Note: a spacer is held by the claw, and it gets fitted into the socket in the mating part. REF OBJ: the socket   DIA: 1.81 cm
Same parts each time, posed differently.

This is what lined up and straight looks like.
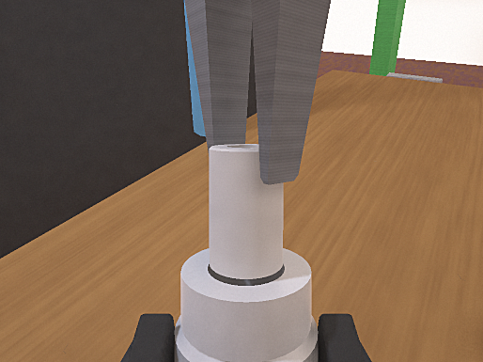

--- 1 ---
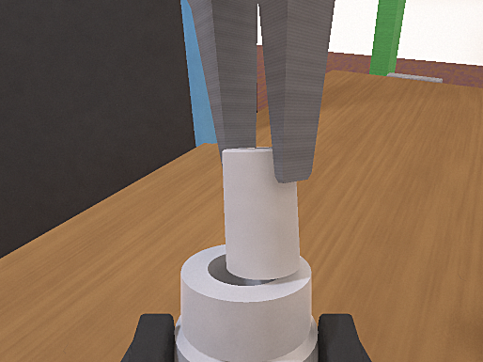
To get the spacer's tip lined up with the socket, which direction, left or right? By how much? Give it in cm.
left, 0.40 cm

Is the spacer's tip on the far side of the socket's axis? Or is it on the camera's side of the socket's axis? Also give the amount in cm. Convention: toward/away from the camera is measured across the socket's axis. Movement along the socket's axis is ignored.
camera's side, 0.01 cm
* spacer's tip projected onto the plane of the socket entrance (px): (263,267)
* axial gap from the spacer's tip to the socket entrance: 0.07 cm

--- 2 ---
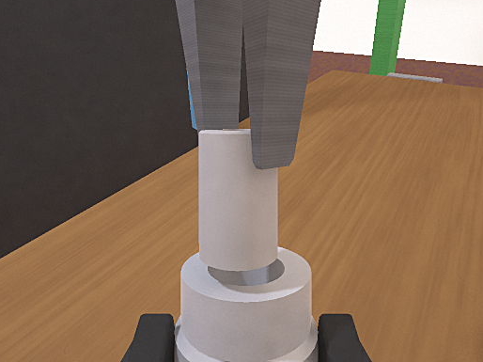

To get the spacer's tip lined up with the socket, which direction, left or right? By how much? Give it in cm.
right, 0.18 cm

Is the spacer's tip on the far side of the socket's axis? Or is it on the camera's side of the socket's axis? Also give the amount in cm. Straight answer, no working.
camera's side, 0.46 cm
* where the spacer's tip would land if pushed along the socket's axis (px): (238,276)
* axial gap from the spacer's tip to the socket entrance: 0.51 cm

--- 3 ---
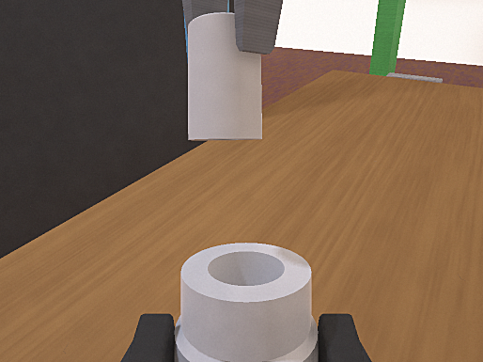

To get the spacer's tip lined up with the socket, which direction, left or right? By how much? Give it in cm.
right, 0.48 cm

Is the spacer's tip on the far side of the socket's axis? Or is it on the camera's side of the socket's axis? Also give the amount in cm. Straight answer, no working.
far side, 0.04 cm
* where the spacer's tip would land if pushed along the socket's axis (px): (225,266)
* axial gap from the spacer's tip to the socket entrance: 2.99 cm

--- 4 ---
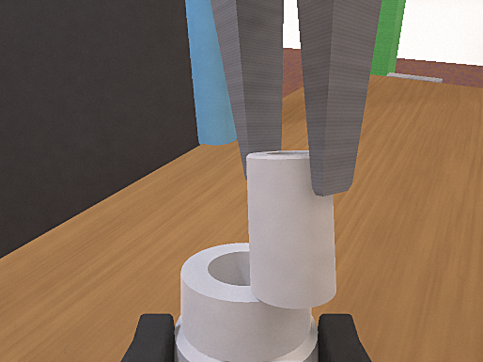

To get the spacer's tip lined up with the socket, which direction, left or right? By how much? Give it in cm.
left, 1.02 cm

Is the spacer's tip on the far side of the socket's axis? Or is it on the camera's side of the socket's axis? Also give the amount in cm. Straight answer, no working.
camera's side, 0.95 cm
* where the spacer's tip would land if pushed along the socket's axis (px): (292,288)
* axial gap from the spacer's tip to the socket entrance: 0.06 cm

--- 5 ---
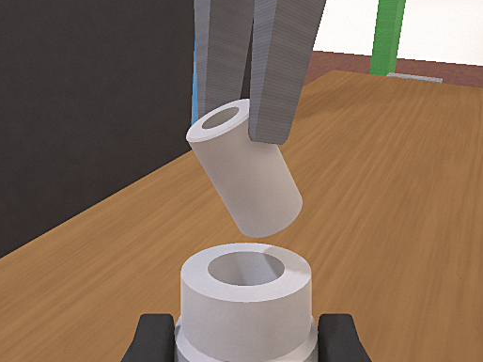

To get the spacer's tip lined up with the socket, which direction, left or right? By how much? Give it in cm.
left, 0.56 cm

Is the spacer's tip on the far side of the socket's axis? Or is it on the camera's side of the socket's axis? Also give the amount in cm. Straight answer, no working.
far side, 0.43 cm
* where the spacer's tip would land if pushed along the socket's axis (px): (269,259)
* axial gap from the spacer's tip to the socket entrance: 1.21 cm

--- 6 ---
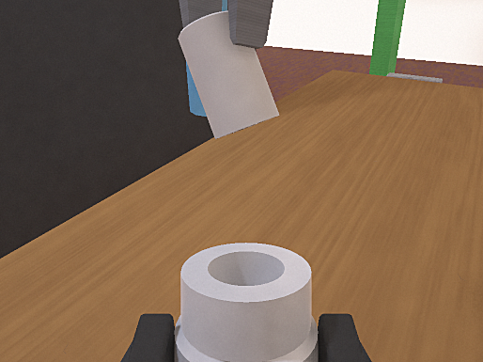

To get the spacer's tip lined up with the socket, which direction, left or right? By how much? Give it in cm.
left, 0.03 cm

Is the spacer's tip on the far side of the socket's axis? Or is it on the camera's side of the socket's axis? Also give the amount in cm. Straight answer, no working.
far side, 0.61 cm
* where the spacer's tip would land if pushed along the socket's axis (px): (247,255)
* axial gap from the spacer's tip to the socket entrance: 3.27 cm

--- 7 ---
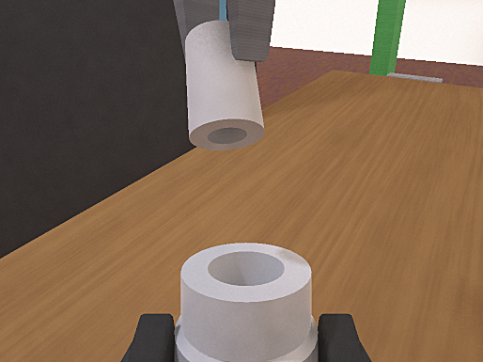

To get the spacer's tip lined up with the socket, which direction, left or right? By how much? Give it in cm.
right, 0.44 cm

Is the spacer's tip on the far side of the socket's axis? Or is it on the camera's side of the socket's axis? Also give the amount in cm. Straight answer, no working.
camera's side, 0.16 cm
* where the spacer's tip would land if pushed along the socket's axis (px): (227,270)
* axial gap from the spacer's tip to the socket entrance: 3.08 cm
